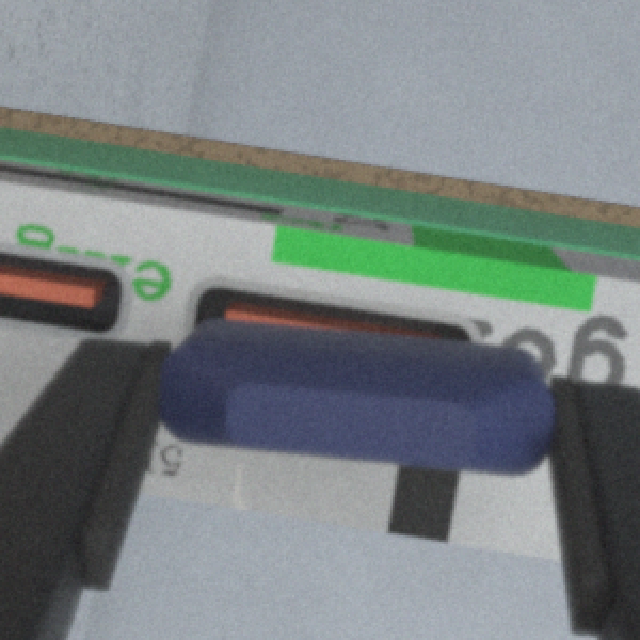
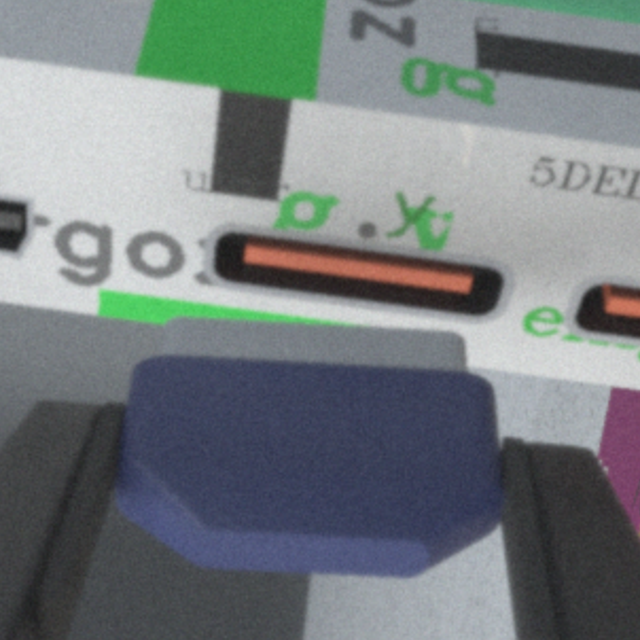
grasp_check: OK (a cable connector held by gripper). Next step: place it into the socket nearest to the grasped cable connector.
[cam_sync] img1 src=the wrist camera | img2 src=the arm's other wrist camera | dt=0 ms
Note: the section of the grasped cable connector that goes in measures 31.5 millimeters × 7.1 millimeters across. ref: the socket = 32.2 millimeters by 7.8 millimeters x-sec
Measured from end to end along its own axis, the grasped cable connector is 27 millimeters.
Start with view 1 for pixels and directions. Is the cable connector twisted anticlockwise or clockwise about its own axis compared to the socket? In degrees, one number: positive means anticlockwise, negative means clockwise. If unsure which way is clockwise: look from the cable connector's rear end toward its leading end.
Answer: 4
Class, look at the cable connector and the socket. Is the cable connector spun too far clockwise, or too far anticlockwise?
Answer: anticlockwise
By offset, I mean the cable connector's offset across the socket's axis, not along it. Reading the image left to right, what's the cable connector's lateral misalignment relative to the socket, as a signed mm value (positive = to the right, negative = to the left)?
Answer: +4.1 mm
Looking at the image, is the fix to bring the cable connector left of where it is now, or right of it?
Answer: The fix is to bring it left.
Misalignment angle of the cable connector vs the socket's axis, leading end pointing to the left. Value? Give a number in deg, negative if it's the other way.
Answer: -2
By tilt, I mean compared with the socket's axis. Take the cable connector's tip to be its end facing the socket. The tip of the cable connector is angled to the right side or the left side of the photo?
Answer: It is angled to the right side.
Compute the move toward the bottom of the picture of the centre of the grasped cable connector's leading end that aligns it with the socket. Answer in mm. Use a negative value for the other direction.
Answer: -0.5
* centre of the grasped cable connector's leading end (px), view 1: (366, 364)
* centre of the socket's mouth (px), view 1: (332, 337)
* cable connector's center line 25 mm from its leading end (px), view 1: (350, 420)
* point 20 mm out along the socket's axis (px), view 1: (324, 375)
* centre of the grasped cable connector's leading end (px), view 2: (313, 345)
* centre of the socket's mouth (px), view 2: (357, 274)
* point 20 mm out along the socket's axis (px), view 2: (349, 408)
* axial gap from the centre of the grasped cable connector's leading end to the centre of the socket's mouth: 11.7 mm
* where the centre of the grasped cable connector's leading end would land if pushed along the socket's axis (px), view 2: (320, 270)
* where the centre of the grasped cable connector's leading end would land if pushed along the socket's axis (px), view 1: (368, 342)
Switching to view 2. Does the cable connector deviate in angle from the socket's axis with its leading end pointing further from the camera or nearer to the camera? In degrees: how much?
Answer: 0°
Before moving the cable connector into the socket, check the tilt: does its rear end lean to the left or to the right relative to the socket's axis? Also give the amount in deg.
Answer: right, 2°
